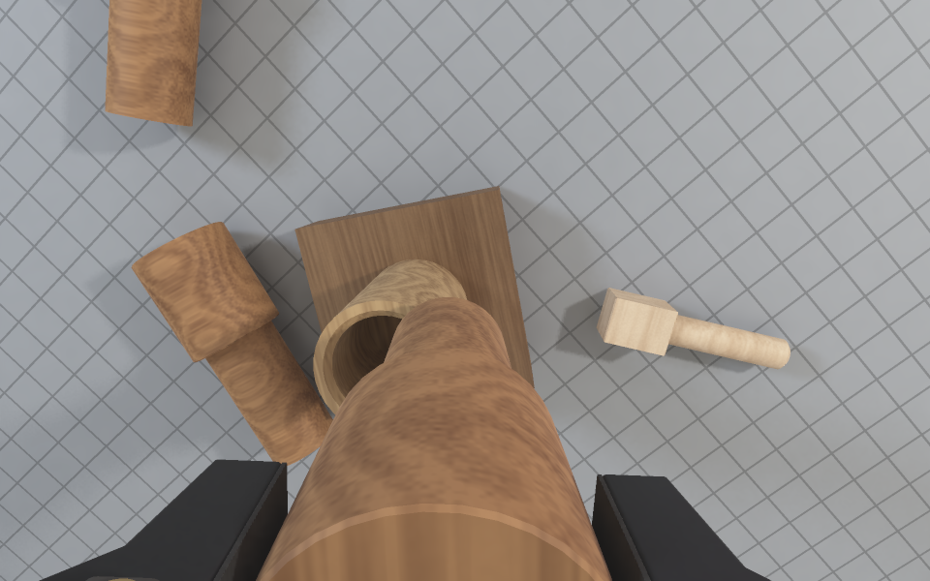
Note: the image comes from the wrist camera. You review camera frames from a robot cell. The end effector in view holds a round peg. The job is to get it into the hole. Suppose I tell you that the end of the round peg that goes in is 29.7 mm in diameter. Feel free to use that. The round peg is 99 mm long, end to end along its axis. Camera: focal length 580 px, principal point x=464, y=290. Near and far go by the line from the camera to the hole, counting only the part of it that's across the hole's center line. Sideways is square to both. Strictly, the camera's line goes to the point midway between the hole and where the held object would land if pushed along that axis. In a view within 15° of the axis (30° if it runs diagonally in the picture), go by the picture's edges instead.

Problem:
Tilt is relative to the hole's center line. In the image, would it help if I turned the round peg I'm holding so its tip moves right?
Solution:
Yes
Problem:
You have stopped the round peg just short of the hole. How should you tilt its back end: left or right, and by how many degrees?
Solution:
Left, 4°
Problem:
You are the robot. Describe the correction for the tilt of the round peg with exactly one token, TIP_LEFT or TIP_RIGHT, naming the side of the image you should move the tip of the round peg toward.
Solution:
TIP_RIGHT
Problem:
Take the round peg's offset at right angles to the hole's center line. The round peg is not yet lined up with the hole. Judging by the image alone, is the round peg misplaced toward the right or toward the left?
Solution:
Toward the right
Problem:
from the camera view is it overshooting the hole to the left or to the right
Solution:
to the right
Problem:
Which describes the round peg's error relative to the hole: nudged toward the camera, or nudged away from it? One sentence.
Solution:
It's nudged toward the camera.
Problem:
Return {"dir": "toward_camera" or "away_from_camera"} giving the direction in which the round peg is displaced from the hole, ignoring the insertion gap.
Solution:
{"dir": "toward_camera"}
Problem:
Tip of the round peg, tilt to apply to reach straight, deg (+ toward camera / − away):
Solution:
2°
